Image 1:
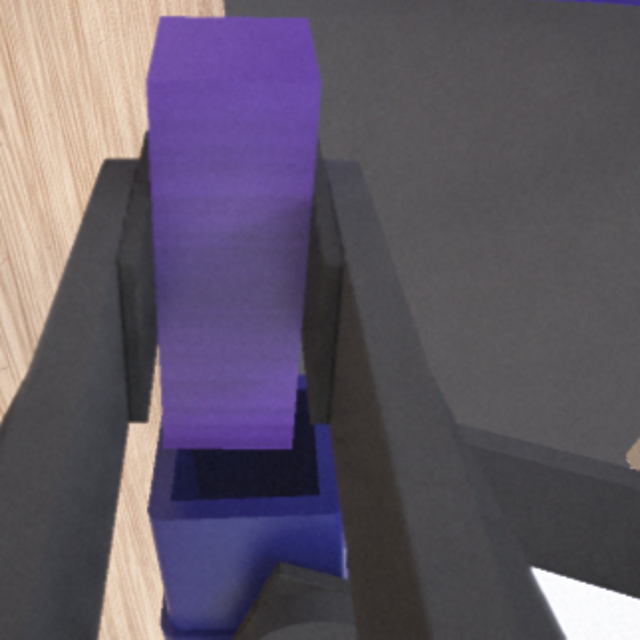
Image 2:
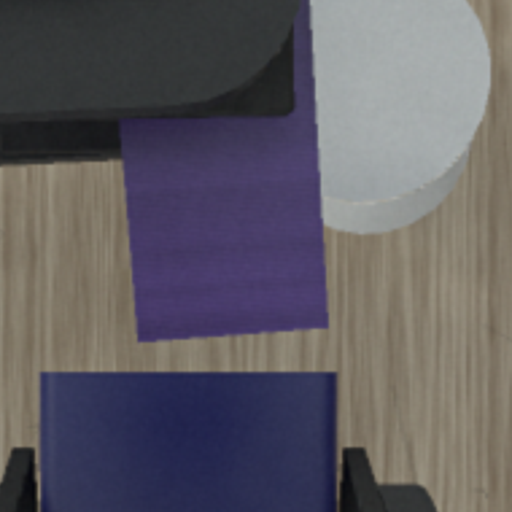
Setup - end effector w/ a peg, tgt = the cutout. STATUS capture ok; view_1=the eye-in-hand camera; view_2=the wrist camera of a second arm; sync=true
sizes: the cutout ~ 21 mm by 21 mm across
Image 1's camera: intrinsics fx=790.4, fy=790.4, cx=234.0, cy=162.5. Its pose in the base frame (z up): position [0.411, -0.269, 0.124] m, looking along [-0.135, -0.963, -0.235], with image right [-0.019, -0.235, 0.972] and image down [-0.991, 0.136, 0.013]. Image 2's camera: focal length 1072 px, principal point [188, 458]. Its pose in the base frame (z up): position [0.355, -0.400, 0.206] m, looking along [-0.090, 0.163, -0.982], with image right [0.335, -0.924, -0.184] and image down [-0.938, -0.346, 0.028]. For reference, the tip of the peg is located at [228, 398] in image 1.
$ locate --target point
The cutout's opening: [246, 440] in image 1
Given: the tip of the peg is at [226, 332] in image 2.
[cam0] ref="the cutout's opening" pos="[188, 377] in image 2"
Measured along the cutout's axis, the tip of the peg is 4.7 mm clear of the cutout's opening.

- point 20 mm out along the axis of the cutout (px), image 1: [234, 337]
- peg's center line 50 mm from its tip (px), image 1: [232, 111]
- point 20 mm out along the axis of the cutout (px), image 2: [188, 180]
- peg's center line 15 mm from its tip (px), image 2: [216, 186]
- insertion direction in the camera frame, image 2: [0.00, 1.00, 0.04]
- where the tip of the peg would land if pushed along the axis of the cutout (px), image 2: [226, 378]
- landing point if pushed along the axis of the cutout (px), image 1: [230, 421]
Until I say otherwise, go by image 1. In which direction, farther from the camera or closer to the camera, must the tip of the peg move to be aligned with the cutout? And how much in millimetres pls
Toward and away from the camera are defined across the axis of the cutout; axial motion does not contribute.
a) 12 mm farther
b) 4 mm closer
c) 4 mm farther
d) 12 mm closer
b
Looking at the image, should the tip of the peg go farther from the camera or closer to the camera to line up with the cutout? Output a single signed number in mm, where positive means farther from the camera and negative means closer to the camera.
-4
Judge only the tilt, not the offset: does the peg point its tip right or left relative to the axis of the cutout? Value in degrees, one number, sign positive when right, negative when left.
-6
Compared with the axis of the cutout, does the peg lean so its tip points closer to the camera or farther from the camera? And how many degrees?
farther, 5°
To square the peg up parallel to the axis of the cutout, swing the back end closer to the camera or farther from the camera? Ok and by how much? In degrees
farther, 5°
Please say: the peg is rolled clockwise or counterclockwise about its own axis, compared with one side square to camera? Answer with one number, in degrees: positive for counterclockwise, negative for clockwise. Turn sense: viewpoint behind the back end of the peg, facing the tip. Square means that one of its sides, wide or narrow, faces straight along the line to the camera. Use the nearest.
0
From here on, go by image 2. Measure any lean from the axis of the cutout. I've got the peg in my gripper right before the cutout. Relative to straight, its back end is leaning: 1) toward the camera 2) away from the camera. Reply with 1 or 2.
1
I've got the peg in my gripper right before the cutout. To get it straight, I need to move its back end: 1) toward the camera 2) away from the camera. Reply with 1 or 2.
2
